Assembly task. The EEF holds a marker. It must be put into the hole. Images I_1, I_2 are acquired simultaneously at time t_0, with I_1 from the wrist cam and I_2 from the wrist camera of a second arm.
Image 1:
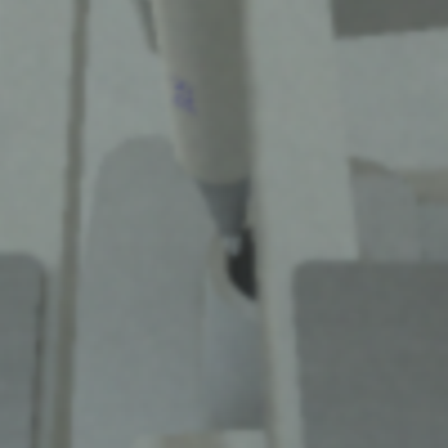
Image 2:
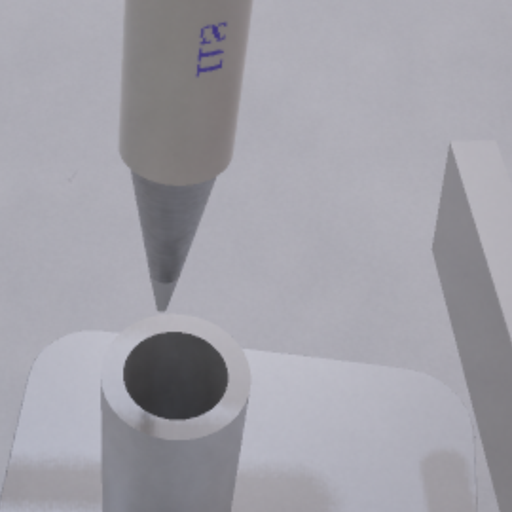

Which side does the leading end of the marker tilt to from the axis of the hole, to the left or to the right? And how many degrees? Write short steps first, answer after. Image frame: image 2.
Leading end at (161, 308)
30 mm back along its center line: (178, 112)
If it were straight, that would be at (170, 130)
The difference has a component of 6.7 px to the right
At about 9.92 px/mm, that's 6.7 / 9.92 = 0.7 mm
Its upper end leans asin(0.7 / 30) = 1° that way, so its leading end points to the left
So: Left, 1 degree

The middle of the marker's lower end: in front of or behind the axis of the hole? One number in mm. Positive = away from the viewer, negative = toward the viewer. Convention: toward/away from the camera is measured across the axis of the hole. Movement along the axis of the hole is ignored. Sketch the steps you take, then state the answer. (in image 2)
Image 2: leading end at (161, 308), hole at (175, 374)
Image 1: leading end at (234, 252), hole at (269, 263)
Let g be the gap along the axis, d the offset away from image 2's camera, and s the offset to the right in image 2
s ≈ -2.1 mm
In image 2 it looks 7.7 mm out along the axis: 0.55 g + 0.83 d + 0.01 s = 7.7
In image 1 it looks -5.0 mm across the axis (right is positive): -1.0 d - 0.08 s = -5.0
Solving: g = 6.2 mm, d = 5.2 mm
So: 5.2

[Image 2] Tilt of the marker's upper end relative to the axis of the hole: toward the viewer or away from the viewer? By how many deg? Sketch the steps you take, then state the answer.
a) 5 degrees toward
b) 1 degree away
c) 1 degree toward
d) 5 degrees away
Leading end at (161, 308)
30 mm back along its center line: (178, 112)
If it were straight, that would be at (170, 130)
The difference has a component of 19.5 px away from the viewer
At about 6.99 px/mm, that's 19.5 / 6.99 = 2.8 mm
Its upper end leans asin(2.8 / 30) = 5° that way, so its leading end points toward the viewer
So: d
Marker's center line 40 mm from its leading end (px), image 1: (211, 71)
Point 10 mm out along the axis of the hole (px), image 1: (272, 225)
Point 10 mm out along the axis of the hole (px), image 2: (179, 325)
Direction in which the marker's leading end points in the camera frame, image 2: [-0.01, 0.71, 0.70]
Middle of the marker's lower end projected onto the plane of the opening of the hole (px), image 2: (160, 338)
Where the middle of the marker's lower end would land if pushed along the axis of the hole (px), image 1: (232, 275)

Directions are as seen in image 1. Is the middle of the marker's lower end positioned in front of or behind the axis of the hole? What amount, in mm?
In front, 2.4 mm

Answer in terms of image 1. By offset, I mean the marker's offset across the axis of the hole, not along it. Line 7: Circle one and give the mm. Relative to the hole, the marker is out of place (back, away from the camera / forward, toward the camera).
Forward, toward the camera, 2.4 mm

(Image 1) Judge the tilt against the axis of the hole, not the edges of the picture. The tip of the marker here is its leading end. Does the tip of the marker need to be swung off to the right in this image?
No.

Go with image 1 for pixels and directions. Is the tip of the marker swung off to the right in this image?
Yes.
